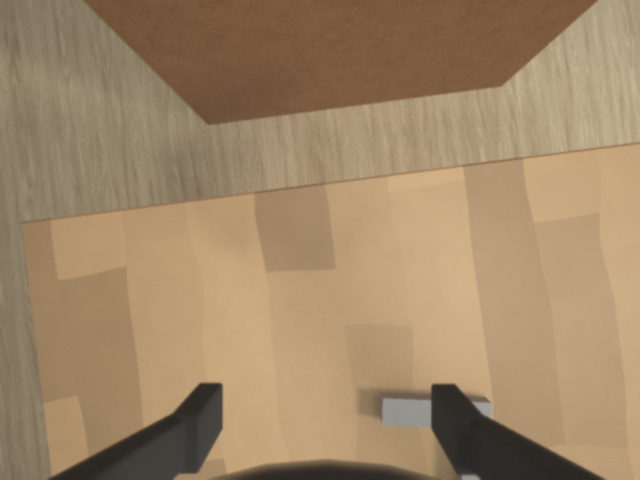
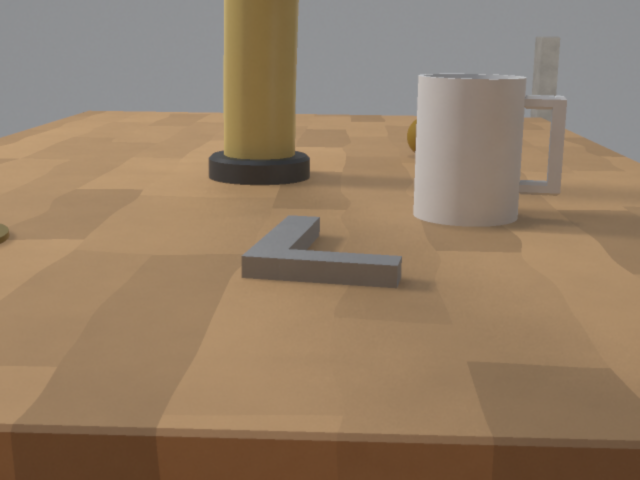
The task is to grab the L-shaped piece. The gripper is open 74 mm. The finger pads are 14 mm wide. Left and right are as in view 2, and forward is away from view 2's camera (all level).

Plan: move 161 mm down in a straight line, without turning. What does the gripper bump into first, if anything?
Nothing
